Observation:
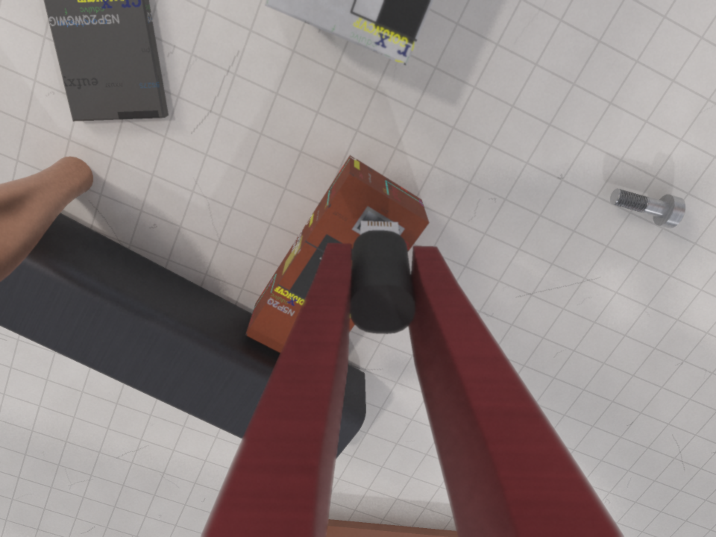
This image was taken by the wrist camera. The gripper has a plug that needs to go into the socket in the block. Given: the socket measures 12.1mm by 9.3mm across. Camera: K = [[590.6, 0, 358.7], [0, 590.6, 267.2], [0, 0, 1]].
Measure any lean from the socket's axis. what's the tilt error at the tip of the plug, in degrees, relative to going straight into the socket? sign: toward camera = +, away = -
+2°

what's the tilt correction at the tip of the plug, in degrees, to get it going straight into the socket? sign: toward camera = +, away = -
-2°

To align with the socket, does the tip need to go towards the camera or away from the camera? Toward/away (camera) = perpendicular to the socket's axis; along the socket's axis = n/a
away

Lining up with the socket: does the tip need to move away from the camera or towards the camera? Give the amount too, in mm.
away, 0.8 mm

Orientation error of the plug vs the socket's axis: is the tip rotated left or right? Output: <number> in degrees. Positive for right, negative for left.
1

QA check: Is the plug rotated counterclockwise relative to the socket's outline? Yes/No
Yes

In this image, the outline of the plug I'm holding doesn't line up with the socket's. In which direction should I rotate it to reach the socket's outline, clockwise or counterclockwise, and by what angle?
Clockwise, 30°.

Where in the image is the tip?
(378,230)

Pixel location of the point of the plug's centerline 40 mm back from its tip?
(381,292)

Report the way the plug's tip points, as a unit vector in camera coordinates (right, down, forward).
[0.01, -0.46, 0.89]

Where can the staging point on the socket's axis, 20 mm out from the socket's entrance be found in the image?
(380,253)

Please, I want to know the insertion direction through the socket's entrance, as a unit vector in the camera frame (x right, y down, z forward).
[-0.01, -0.43, 0.90]

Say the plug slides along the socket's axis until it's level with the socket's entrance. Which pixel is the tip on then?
(378,226)

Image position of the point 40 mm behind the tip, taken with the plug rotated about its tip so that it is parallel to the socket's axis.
(384,288)

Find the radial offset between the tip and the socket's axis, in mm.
0.8 mm
